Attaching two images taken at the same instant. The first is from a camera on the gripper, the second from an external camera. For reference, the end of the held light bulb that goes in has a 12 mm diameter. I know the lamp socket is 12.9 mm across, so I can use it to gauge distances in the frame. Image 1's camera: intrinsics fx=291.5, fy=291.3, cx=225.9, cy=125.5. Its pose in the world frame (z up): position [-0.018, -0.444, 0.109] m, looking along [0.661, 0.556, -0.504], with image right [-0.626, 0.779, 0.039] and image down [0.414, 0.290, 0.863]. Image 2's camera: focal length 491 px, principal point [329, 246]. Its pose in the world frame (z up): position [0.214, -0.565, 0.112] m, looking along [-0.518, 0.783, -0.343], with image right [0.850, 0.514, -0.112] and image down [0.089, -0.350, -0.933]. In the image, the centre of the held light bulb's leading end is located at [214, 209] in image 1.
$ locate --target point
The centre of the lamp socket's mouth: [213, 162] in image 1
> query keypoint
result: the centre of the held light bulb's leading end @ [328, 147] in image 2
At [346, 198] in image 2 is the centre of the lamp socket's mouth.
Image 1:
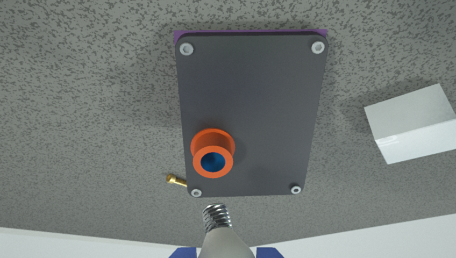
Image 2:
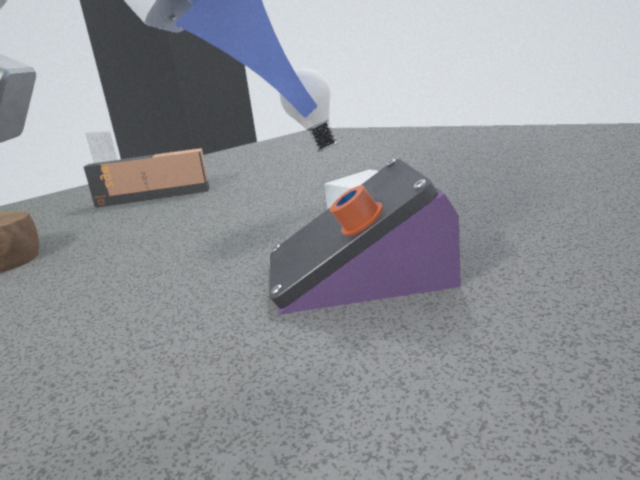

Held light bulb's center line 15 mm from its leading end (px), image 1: [220, 241]
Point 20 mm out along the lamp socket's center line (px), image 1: [213, 189]
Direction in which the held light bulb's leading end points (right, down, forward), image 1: [-0.20, -0.66, 0.72]
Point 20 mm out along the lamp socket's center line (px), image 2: [322, 166]
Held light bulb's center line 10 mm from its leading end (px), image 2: [319, 128]
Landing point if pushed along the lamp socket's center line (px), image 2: [358, 188]
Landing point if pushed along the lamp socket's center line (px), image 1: [214, 173]
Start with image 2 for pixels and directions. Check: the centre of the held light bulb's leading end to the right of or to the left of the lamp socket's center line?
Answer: Right
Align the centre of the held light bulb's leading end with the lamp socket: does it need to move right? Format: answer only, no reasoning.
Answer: No
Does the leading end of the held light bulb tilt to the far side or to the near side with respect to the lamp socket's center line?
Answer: Near side
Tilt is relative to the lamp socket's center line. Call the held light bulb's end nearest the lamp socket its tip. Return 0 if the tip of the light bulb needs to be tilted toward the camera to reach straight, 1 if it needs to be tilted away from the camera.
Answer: 1
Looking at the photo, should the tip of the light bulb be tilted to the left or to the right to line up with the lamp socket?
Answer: To the right.
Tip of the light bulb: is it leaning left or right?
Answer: Left.
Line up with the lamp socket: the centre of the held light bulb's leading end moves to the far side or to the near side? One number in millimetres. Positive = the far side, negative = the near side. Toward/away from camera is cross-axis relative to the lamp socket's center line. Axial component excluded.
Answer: -0.4
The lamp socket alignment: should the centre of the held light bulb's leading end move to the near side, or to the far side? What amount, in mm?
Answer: 0.4 mm to the near side
